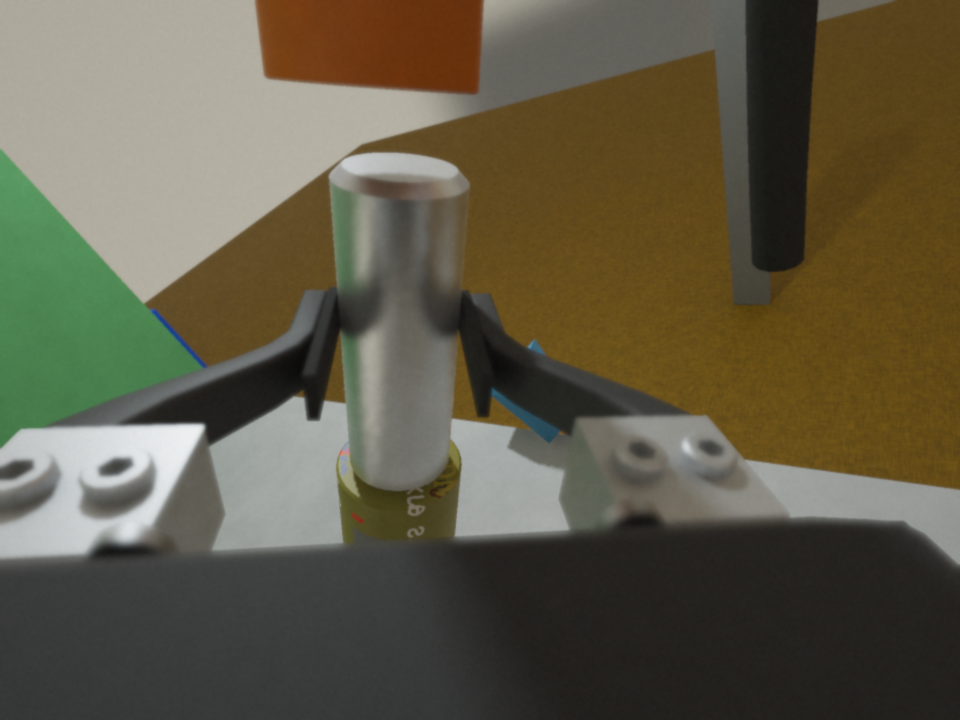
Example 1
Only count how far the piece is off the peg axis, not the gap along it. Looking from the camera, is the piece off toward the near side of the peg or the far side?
Near side
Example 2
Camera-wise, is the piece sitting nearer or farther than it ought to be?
nearer
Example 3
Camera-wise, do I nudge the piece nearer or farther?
farther
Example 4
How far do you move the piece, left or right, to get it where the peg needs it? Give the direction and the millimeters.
3.7 mm right
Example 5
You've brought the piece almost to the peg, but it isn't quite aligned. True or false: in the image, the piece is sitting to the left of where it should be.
True
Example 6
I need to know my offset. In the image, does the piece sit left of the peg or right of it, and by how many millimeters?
Left of it, 3.7 mm
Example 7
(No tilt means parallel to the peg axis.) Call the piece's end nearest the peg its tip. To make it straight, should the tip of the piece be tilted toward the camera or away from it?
The tip should be tilted 5° away from the camera.
